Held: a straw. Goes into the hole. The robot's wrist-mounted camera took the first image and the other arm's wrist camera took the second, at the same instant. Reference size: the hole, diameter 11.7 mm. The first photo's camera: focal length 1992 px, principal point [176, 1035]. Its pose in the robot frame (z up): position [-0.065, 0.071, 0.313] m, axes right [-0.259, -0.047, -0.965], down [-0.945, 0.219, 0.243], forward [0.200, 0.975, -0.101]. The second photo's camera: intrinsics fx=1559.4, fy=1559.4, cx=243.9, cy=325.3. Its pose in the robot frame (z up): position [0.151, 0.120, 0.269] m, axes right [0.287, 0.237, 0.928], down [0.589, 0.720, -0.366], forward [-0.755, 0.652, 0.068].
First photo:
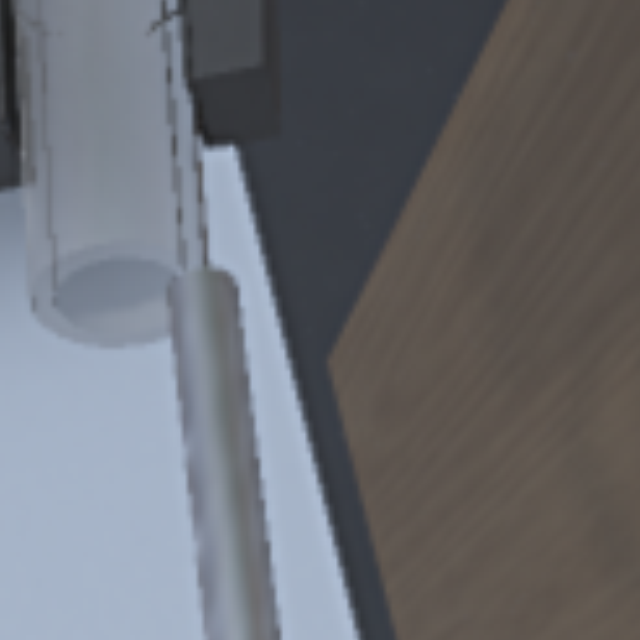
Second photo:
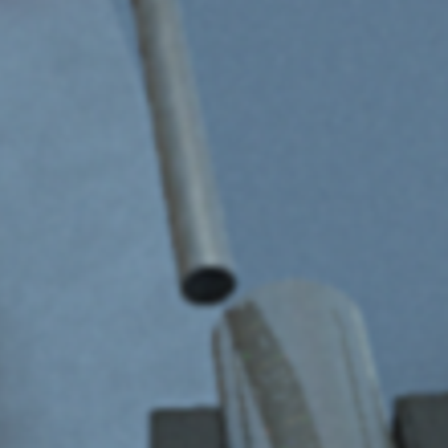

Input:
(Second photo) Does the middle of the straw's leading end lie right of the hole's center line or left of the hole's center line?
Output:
Left

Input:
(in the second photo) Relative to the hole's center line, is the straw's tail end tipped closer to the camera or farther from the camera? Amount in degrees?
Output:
3 degrees closer

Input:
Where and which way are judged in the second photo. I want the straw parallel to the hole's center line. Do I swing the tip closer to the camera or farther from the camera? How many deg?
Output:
3 degrees closer

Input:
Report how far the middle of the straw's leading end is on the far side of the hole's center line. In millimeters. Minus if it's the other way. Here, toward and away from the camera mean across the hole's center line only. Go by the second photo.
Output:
-5.7

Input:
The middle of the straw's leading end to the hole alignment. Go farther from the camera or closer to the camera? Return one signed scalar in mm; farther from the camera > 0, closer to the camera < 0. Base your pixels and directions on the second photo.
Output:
5.7

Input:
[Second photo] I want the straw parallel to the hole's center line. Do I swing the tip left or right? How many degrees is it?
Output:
2 degrees left

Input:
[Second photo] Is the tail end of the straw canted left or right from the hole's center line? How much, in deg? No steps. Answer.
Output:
2 degrees left

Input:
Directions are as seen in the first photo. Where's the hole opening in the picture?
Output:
[120, 297]

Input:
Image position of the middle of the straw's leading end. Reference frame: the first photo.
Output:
[202, 289]

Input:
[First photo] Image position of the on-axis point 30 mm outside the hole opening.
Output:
[142, 615]

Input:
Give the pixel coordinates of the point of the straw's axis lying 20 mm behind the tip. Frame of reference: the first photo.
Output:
[226, 500]

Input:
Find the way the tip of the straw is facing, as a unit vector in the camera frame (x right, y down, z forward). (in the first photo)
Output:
[-0.10, -0.96, 0.27]

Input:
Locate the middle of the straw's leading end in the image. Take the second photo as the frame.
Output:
[208, 286]

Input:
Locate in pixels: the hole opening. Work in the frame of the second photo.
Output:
[287, 339]

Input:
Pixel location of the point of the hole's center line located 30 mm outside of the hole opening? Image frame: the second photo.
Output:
[256, 172]

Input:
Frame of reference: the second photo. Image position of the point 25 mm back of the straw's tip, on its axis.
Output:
[180, 141]

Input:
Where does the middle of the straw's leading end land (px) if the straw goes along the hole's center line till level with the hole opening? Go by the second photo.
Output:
[211, 309]

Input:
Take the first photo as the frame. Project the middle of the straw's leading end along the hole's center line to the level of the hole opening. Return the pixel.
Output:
[199, 250]

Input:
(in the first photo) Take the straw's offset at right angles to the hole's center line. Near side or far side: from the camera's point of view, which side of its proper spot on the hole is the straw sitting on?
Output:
Near side

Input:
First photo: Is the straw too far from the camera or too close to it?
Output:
Too close to the camera, by 5.9 mm.
